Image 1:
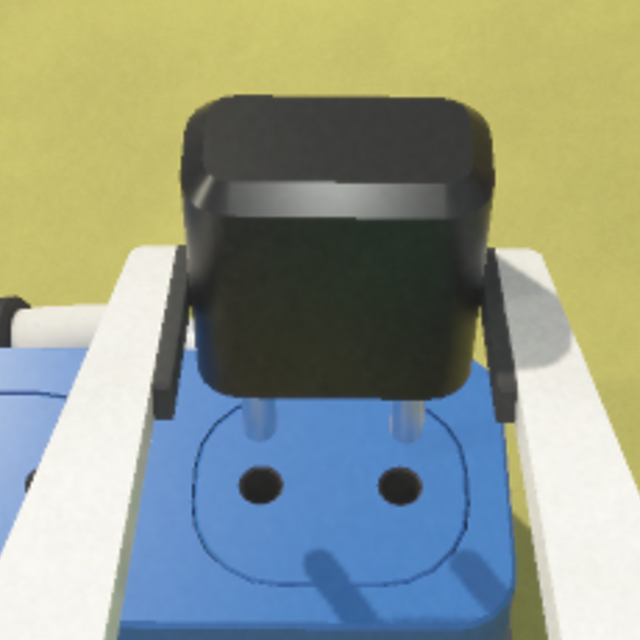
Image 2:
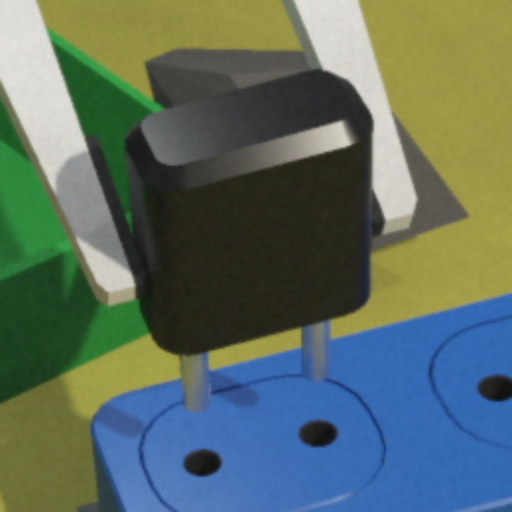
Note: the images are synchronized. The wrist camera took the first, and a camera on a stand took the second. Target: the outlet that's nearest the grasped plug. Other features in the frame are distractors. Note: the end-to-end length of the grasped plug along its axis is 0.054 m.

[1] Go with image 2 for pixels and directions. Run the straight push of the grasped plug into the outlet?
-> Yes. It's lined up and straight, so push it straight in.
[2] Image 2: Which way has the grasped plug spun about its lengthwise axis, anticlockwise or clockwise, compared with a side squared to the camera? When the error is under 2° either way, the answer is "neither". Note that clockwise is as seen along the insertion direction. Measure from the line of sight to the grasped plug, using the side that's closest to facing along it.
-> Anticlockwise
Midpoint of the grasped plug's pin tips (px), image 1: [333, 430]
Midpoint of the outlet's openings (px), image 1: [330, 485]
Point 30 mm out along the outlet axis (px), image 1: [331, 354]
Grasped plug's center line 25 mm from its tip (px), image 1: [335, 311]
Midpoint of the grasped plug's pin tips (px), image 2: [256, 389]
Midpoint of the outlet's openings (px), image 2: [260, 448]
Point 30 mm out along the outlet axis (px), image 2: [256, 312]
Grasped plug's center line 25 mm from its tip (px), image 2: [252, 271]
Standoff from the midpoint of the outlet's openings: 13.5 mm
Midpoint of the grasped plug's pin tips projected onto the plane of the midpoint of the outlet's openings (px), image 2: [258, 448]
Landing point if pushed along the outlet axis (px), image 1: [332, 486]
